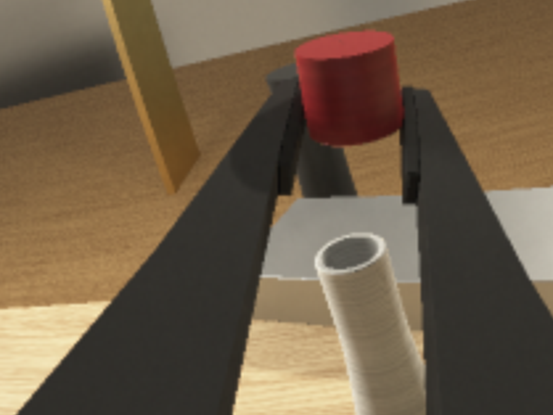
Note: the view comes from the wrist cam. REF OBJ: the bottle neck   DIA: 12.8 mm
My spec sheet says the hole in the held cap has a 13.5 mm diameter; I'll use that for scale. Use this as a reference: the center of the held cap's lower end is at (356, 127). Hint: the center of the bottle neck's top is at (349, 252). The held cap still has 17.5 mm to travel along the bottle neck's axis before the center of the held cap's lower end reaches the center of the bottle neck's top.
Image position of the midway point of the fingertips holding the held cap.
(354, 95)
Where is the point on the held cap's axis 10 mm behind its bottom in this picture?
(348, 75)
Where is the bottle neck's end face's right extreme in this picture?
(385, 242)
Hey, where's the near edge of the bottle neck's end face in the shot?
(354, 271)
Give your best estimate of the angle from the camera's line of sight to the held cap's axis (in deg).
69
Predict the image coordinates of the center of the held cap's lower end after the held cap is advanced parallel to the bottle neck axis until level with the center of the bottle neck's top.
(378, 209)
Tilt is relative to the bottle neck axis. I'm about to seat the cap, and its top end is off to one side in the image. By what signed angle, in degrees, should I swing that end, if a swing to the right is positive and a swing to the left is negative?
-6°
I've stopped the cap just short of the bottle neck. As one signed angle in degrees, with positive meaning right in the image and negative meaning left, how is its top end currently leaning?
6°
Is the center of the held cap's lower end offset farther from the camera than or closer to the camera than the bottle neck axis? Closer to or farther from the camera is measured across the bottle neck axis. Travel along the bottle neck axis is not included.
farther
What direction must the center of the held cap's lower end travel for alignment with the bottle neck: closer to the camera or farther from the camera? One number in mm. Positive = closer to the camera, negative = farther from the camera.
13
